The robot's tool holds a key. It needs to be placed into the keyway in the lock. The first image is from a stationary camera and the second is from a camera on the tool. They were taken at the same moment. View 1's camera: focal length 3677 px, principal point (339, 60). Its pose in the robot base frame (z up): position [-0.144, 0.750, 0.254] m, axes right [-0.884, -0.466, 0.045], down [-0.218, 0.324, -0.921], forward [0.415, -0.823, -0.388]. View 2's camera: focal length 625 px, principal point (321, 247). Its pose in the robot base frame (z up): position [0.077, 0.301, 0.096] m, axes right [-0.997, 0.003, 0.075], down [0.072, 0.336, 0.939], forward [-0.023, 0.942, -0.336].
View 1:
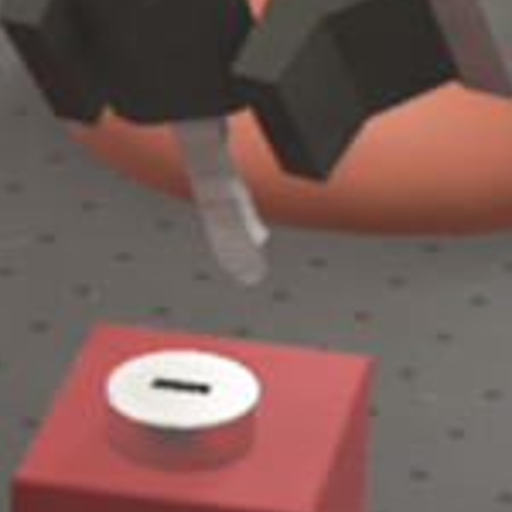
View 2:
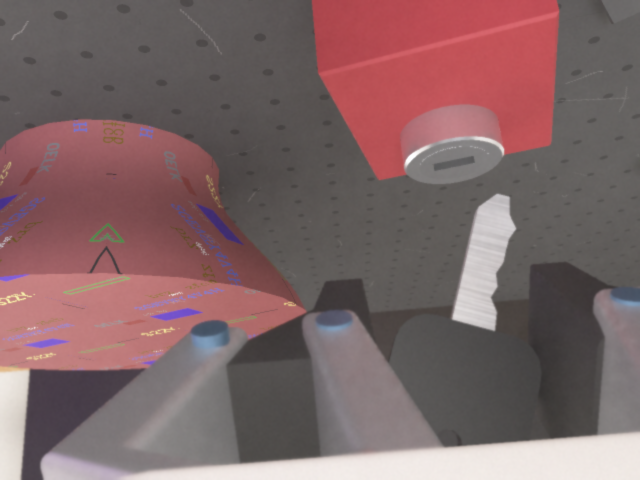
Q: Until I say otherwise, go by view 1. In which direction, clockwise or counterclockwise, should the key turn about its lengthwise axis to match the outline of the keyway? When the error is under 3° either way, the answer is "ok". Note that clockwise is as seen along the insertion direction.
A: counterclockwise

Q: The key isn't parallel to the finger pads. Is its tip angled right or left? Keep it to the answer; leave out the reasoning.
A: right

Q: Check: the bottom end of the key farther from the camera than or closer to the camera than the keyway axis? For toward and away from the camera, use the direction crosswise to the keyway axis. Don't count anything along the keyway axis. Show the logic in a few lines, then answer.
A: View 1: tip at (255, 278), keyway at (181, 386)
View 2: tip at (501, 197), keyway at (453, 163)
Let g be the gap along the axis, d the offset away from view 1's camera, and s the offset to the right in view 1
s ≈ 8.4 mm
In view 1 it looks 13.4 mm out along the axis: 0.88 g + 0.47 d = 13.4
In view 2 it looks 7.0 mm out along the axis: 0.9 g - 0.42 d - 0.1 s = 7.0
Solving: g = 11.7 mm, d = 6.5 mm
So: farther

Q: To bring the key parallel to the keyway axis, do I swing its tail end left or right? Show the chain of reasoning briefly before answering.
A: Tip at (255, 278)
30 mm back along its center line: (176, 55)
If it were straight, that would be at (264, 50)
The difference has a component of 88.4 px left
At about 8.43 px/mm, that's 88.4 / 8.43 = 10.5 mm
Its tail end leans asin(10.5 / 30) = 20° that way, so its tip points right
So: right

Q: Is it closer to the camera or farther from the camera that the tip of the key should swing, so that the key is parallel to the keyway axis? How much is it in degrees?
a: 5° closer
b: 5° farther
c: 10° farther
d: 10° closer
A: b
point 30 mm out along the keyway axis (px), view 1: (189, 161)
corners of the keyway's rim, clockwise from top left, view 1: (154, 376), (215, 384), (209, 396), (148, 388)
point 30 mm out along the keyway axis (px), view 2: (479, 321)
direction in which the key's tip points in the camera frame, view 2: [0.27, -0.93, 0.23]
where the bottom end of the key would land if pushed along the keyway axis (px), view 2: (489, 135)
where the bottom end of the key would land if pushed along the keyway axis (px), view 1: (251, 363)
